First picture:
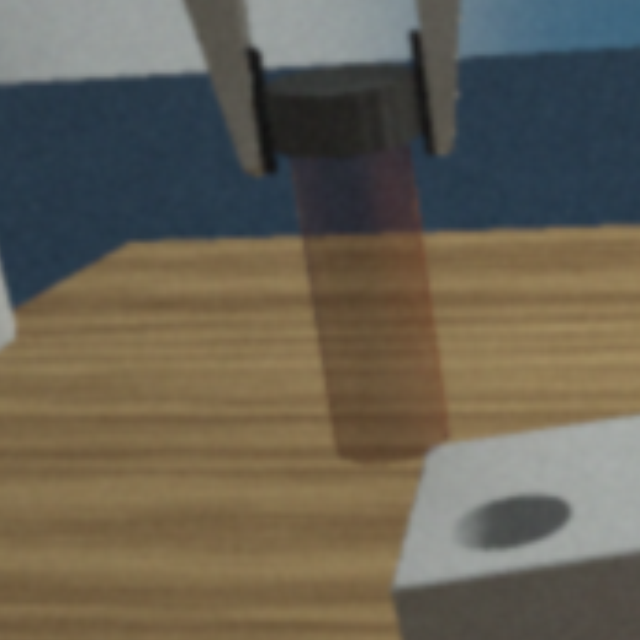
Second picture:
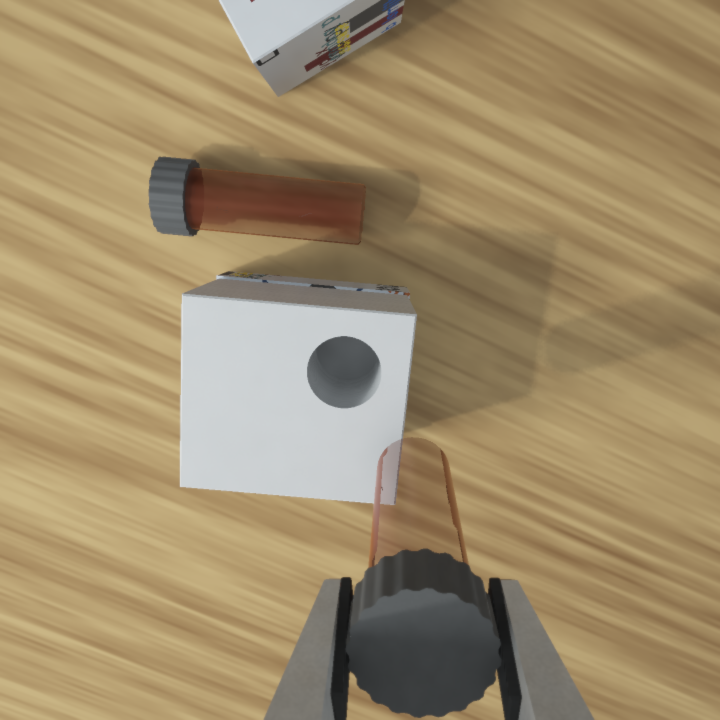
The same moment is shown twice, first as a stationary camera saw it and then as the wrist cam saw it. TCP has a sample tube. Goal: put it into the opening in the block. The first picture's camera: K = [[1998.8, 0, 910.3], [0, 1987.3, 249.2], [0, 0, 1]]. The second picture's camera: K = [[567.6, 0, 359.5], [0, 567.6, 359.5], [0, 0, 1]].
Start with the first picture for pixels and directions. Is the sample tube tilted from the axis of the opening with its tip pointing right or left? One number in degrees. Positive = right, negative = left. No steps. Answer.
-3
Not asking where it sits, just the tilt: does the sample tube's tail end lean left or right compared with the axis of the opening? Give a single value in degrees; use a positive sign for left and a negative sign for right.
-3
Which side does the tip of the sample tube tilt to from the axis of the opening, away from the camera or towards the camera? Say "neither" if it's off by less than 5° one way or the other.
neither
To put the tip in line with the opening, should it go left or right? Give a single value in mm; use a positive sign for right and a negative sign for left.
20.2
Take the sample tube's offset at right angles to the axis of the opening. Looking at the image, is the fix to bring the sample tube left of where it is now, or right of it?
The fix is to bring it right.
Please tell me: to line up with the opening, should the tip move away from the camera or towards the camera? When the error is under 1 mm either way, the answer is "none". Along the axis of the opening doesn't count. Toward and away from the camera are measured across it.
towards
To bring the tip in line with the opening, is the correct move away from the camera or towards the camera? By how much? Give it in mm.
towards, 32.2 mm
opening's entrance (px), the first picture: (511, 521)
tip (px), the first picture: (393, 444)
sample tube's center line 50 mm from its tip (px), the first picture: (360, 223)
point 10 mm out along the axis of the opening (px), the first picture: (502, 477)
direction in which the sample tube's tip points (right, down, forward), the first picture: [0.06, 0.95, 0.30]
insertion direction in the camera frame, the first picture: [0.11, 0.94, 0.32]
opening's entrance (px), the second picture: (344, 372)
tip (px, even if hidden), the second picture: (413, 469)
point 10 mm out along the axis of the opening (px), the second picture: (342, 381)
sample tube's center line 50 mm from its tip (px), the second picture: (417, 560)
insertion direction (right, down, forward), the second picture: [0.01, -0.24, 0.97]
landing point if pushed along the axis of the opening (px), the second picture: (411, 458)
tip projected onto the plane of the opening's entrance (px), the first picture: (401, 482)
